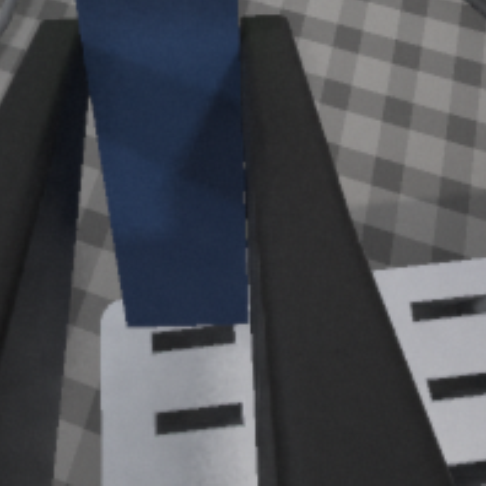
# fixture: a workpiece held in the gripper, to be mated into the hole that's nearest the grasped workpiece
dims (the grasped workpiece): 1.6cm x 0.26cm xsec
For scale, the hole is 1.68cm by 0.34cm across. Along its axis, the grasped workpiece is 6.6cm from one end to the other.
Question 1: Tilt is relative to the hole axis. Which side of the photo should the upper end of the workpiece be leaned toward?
The right.

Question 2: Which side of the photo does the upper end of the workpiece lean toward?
The left.

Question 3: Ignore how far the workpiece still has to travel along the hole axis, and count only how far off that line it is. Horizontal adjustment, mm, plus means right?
-1 mm

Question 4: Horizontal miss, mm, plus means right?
1 mm

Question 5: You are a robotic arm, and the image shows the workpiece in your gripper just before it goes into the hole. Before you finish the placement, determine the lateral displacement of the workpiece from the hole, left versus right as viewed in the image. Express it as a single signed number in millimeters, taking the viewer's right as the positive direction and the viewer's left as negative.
+1 mm

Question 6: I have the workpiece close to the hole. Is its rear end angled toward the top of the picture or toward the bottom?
Top

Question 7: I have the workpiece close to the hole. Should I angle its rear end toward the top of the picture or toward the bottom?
Bottom

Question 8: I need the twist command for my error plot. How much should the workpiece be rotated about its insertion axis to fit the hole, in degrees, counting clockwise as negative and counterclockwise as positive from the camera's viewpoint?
5°

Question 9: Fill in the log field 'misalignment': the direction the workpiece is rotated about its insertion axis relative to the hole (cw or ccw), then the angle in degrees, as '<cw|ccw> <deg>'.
cw 5
